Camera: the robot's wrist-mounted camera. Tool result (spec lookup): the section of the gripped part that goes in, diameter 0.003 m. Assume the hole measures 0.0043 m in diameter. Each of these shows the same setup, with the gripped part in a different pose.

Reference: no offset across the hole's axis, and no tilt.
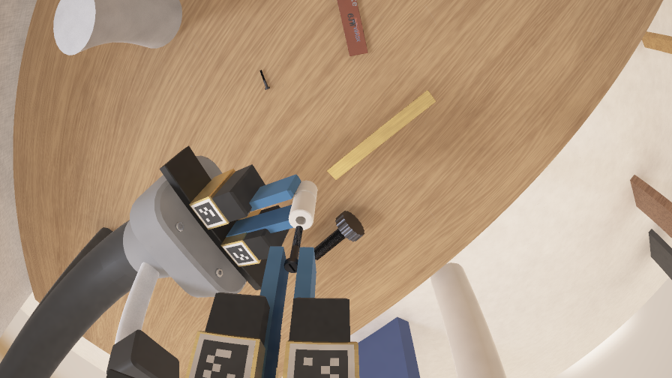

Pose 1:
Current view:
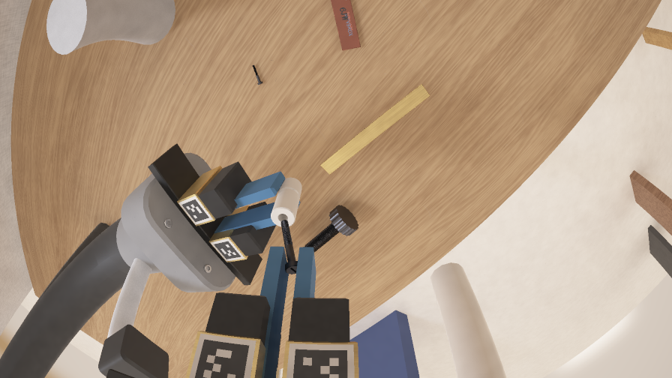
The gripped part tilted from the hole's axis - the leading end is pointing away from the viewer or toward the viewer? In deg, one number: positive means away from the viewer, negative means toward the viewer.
-7
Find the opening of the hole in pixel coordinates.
(282, 218)

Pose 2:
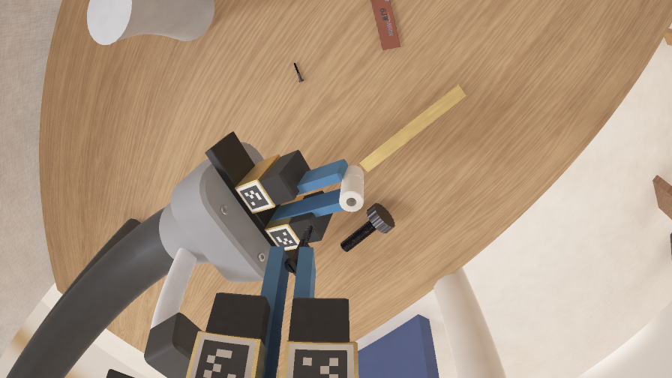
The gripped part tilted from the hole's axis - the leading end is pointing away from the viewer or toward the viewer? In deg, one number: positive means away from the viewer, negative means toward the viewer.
-3
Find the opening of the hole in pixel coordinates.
(351, 202)

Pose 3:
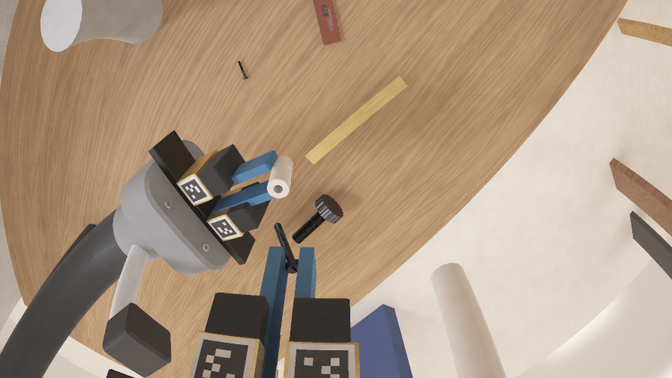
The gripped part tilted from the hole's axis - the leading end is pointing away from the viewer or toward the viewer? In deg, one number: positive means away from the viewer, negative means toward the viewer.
-2
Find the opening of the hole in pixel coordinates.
(278, 189)

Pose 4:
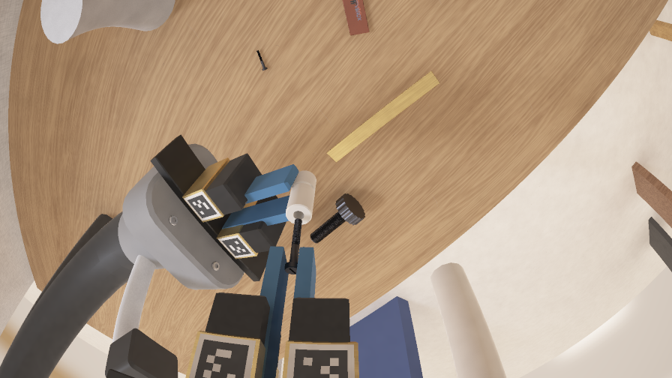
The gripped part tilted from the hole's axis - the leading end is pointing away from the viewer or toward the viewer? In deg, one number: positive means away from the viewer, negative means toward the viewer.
-11
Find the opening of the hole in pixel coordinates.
(298, 215)

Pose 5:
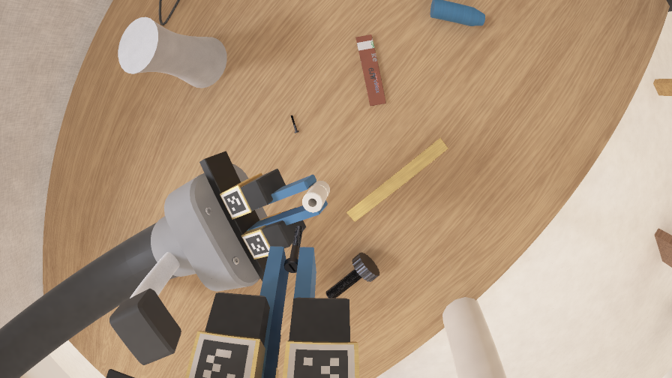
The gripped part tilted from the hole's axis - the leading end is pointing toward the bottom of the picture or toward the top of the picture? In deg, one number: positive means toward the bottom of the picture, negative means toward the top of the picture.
-14
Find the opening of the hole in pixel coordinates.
(312, 202)

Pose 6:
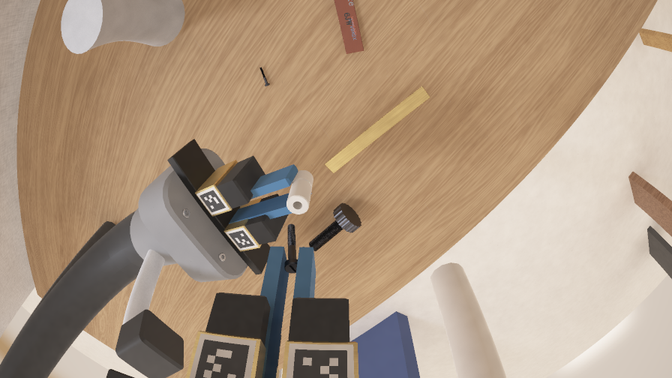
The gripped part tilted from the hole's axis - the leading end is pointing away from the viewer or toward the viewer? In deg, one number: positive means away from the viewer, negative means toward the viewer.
-1
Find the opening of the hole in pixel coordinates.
(297, 205)
